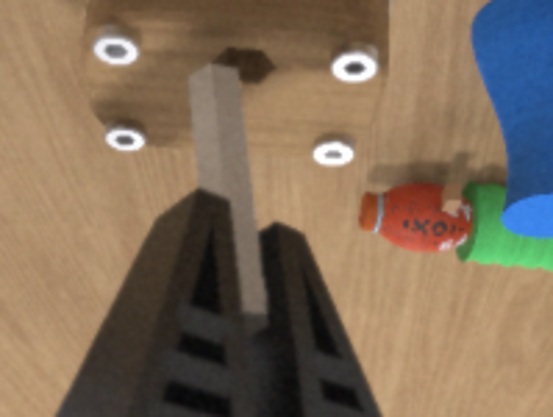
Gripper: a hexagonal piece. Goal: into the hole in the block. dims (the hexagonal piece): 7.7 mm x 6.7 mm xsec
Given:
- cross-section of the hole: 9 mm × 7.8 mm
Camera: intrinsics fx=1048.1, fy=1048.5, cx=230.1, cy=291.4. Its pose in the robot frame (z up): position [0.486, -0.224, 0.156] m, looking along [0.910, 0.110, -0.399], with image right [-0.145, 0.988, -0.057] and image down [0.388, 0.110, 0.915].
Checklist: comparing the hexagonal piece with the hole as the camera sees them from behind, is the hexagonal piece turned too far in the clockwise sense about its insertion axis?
Yes
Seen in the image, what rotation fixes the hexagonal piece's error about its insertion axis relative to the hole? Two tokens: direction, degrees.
anticlockwise 21
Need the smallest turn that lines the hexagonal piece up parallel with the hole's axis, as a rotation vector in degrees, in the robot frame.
[8, 6, 0]
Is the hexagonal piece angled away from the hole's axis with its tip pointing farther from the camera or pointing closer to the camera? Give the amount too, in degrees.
Farther, 5°
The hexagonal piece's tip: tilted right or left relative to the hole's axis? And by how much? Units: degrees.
Left, 8°
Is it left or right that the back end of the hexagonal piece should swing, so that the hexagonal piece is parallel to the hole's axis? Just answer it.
Left
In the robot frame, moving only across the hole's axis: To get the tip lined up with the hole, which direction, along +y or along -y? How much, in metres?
+y, 0.0038 m
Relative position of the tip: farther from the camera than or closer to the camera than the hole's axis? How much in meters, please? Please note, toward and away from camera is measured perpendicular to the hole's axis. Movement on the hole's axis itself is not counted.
Closer, 0.0003 m
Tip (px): [214, 81]
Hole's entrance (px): [243, 66]
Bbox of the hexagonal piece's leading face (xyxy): [188, 63, 240, 98]
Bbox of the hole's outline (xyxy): [212, 48, 274, 84]
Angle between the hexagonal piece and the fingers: 5°
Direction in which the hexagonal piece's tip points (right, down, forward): [-0.09, -0.88, 0.47]
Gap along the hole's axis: 0.0030 m
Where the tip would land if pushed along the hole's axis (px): [216, 63]
